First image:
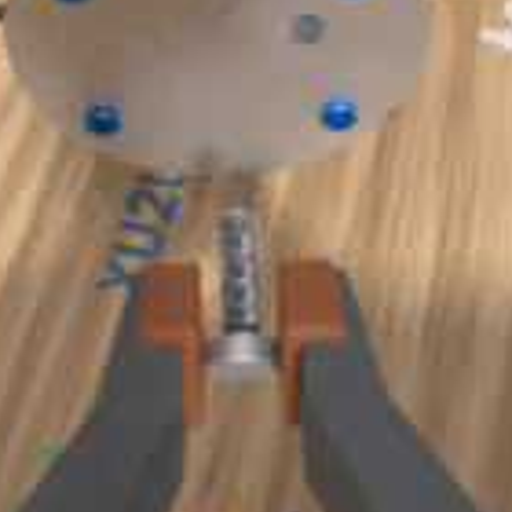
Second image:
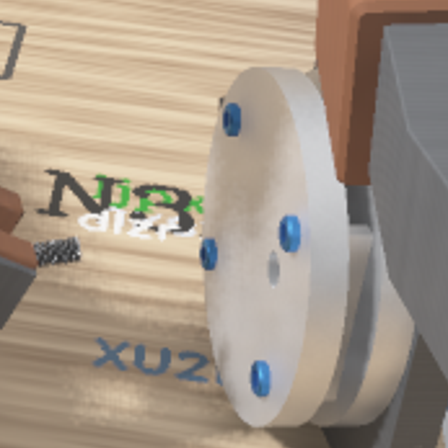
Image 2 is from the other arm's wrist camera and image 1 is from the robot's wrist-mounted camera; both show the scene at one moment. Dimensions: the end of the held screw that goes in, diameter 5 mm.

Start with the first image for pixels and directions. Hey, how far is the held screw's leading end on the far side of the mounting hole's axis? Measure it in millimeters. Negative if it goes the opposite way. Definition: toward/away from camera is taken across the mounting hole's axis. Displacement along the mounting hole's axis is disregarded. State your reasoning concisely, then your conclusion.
The first image: tip at (237, 217), mounting hole at (305, 30)
The second image: tip at (79, 249), mounting hole at (273, 269)
Let g be the gap along the axis, d the offset away from the first image's camera, and s the offset to the right in the first image
s ≈ -11.0 mm
In the first image it looks 23.6 mm out along the axis: 0.69 g + 0.73 d + 0.04 s = 23.6
In the second image it looks -3.5 mm across the axis (down is positive): 0.85 d + 0.52 s = -3.5
Solving: g = 32.1 mm, d = 2.6 mm
So: 2.6
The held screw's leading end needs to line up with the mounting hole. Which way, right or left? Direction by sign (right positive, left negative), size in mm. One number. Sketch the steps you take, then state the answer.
Tip at (237, 217), mounting hole at (305, 30)
Gap along the axis ≈ 32.3 mm
Pushed straight in, it lands at (233, 46)
Its miss has a component of 73.0 px left
Scale that way ≈ 6.61 px/mm
Offset = 73.0 / 6.61 = 11.0 mm
So: 11.0
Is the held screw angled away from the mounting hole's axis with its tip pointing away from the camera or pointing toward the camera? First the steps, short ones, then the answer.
If it were straight, the held screw would be seen about 55° from end-on
It's seen about 65° from end-on
Its tail end leans 65 - 55 = 10° away from the camera, so its tip points toward the camera
So: Toward
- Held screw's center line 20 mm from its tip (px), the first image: (241, 364)
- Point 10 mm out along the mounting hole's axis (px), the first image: (310, 77)
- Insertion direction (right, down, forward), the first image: [0.02, -0.91, 0.42]
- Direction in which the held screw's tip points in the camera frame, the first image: [-0.01, -0.97, 0.26]
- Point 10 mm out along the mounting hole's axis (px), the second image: (217, 269)
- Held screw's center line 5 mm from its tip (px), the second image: (51, 253)
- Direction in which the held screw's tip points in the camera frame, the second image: [0.99, -0.14, 0.09]
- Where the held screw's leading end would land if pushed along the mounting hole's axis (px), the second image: (254, 250)
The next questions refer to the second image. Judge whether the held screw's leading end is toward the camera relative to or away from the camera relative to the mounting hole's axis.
Away
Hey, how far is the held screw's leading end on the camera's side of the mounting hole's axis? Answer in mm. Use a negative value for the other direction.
-10.8
